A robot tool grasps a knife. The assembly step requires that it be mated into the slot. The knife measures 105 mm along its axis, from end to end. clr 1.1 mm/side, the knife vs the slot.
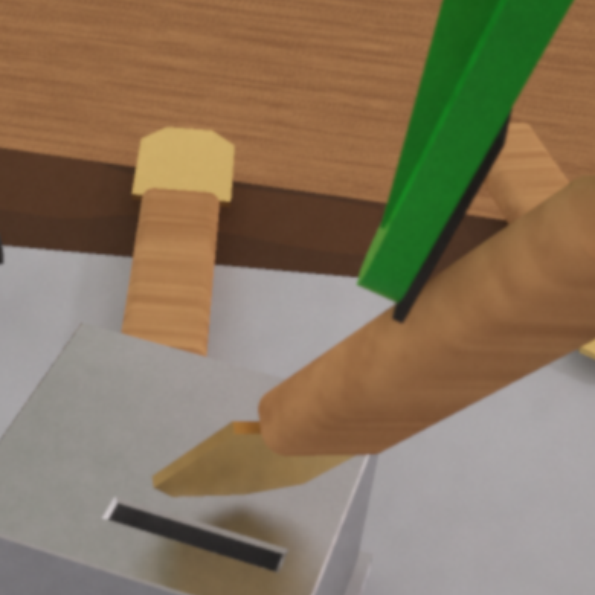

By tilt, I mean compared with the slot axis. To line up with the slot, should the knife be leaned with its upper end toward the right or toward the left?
Its upper end should be leaned toward the left.
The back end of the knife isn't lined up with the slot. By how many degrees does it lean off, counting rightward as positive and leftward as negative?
+24°
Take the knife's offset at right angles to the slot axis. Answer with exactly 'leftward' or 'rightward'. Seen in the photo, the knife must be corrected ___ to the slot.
leftward
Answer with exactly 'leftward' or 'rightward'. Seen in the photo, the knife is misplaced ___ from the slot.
rightward
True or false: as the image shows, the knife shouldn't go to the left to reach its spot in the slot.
False
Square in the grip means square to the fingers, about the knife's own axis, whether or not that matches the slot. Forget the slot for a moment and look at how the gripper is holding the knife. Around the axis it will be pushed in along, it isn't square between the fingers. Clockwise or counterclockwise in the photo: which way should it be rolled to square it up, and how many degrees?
clockwise, 32 degrees
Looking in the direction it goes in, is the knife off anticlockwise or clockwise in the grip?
anticlockwise
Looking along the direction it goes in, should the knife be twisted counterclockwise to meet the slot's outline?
No.
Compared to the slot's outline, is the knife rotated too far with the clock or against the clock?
against
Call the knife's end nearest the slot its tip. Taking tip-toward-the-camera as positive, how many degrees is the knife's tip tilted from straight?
-25 degrees
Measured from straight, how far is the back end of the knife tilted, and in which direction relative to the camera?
25°, toward the camera
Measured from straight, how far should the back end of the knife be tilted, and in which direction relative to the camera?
25°, away from the camera
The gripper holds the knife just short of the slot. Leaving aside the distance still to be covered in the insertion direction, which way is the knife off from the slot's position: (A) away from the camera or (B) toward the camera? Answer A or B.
A
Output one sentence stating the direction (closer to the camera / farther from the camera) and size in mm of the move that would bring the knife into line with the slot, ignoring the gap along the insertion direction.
Move it 6.1 mm closer to the camera.
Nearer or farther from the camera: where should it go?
nearer
